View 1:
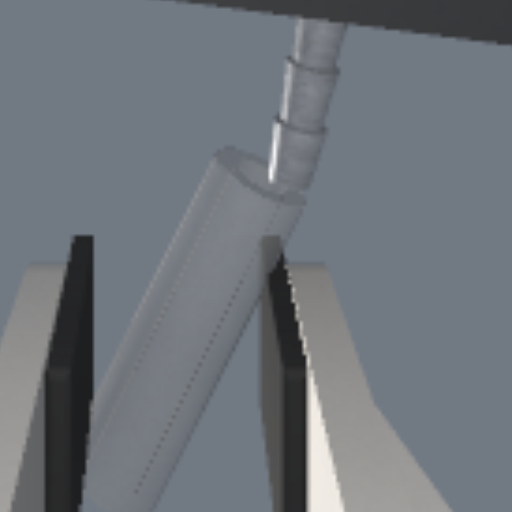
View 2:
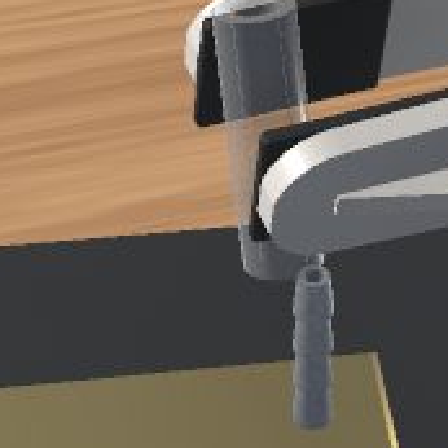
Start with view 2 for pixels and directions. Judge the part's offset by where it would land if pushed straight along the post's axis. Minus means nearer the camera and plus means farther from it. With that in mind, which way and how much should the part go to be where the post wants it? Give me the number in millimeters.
-0.9 mm
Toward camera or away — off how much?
0.9 mm away from the camera.
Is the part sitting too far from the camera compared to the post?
Yes
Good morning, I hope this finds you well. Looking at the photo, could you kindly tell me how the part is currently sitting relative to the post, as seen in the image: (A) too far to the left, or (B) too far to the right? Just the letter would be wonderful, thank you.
A
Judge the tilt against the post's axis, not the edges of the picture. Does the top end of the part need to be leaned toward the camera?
Yes
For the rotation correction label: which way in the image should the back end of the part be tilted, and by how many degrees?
Right, 6.4°
